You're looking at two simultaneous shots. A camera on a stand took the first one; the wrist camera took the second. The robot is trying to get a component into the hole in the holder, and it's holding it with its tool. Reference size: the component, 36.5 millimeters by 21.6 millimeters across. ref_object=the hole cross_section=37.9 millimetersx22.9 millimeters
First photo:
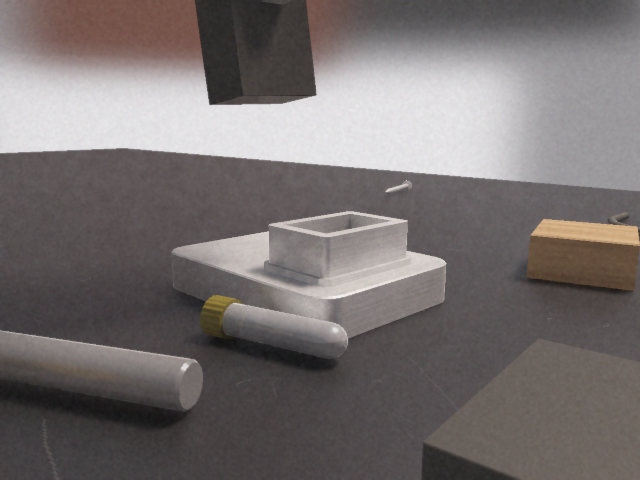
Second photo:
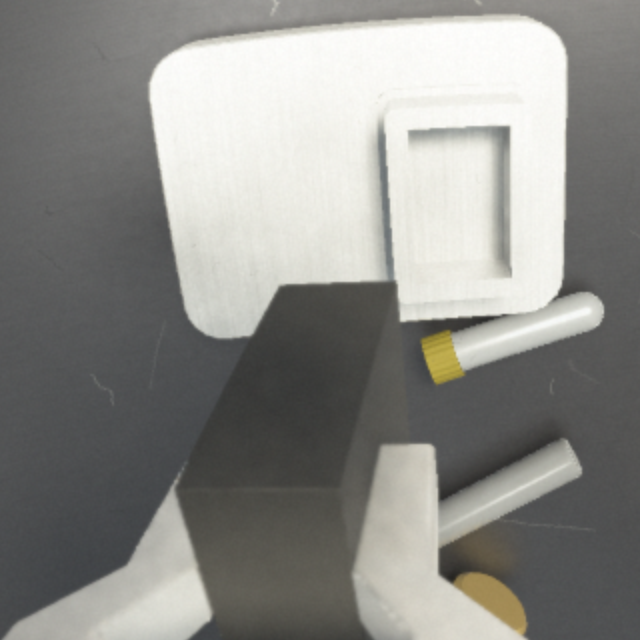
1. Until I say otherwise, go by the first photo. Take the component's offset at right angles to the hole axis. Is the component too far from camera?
Yes

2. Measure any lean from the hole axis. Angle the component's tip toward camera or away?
away

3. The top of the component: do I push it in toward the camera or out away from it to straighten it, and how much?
In toward the camera, 5 degrees

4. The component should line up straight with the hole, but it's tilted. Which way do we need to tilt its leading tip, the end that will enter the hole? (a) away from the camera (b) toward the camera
a

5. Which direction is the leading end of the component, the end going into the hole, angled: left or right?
right

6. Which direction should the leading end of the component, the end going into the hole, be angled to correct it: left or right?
left

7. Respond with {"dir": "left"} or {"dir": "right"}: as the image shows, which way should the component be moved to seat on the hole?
{"dir": "right"}
